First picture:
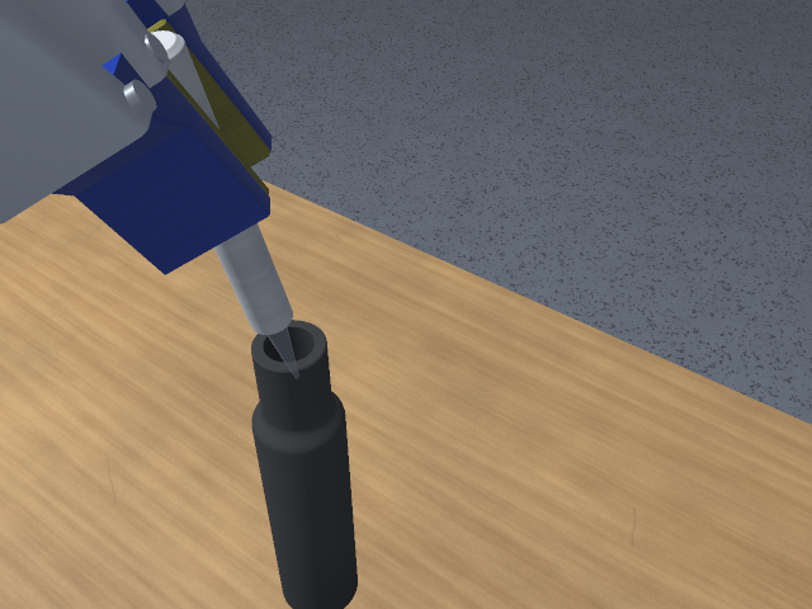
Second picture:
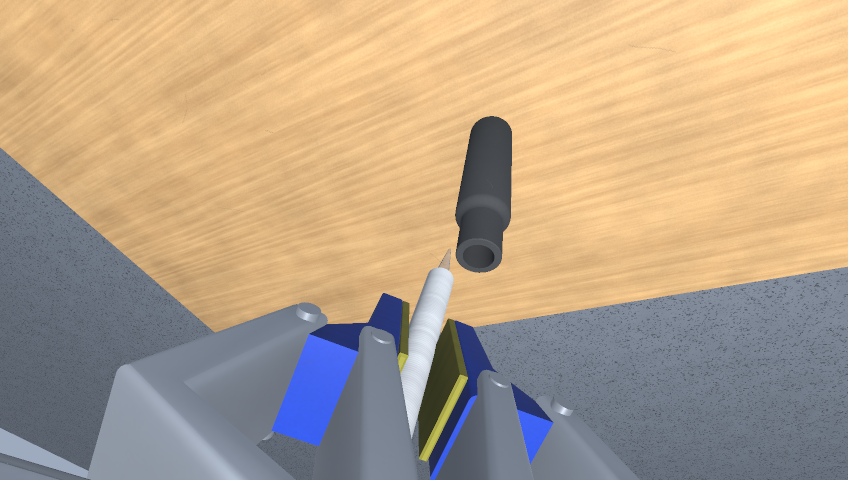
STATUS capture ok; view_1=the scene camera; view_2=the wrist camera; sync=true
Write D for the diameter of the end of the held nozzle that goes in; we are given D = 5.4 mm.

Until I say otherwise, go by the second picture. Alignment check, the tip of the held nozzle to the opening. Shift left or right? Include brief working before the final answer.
Tip at (449, 249), opening at (478, 256)
Gap along the axis ≈ 0.3 mm
Pushed straight in, it lands at (449, 249)
Its miss has a component of 29.4 px left
Scale that way ≈ 2.48 px/mm
Offset = 29.4 / 2.48 = 11.9 mm
Answer: Right

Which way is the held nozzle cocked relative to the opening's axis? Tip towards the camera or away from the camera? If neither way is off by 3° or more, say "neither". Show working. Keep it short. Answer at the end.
Tip at (449, 249)
50 mm back along its center line: (423, 330)
If it were straight, that would be at (430, 354)
The difference has a component of 19.2 px towards the camera
At about 1.94 px/mm, that's 19.2 / 1.94 = 9.9 mm
Its tail end leans asin(9.9 / 50) = 11° that way, so its tip points away from the camera
Answer: Away

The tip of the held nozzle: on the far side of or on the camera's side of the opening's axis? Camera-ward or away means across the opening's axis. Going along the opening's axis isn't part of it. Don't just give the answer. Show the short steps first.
The second picture: tip at (449, 249), opening at (478, 256)
The first picture: tip at (297, 377), opening at (289, 344)
Let g be the gap along the axis, d the offset away from the second picture's camera, and s the offset to the right in the second picture
s ≈ -11.8 mm
In the second picture it looks -1.7 mm out along the axis: 0.67 g + 0.74 d + 0.04 s = -1.7
In the first picture it looks 0.9 mm across the axis (right is positive): 0.97 d - 0.24 s = 0.9
Solving: g = 0.4 mm, d = -2.0 mm
Answer: Camera's side

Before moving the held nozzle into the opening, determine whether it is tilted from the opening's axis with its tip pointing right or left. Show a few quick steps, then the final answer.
Tip at (449, 249)
50 mm back along its center line: (423, 330)
If it were straight, that would be at (430, 354)
The difference has a component of 8.7 px left
At about 3.27 px/mm, that's 8.7 / 3.27 = 2.7 mm
Its tail end leans asin(2.7 / 50) = 3° that way, so its tip points right
Answer: Right

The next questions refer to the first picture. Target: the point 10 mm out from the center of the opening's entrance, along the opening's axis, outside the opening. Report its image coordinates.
(285, 313)

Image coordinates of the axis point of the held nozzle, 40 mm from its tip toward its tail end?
(245, 258)

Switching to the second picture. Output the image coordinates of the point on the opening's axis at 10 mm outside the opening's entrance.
(476, 274)

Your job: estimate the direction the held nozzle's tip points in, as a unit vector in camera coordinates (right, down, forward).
[0.21, -0.48, 0.85]

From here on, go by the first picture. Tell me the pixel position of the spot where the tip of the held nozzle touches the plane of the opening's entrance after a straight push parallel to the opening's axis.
(297, 377)

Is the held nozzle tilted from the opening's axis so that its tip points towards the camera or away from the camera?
Away

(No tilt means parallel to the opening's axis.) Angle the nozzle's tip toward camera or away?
toward
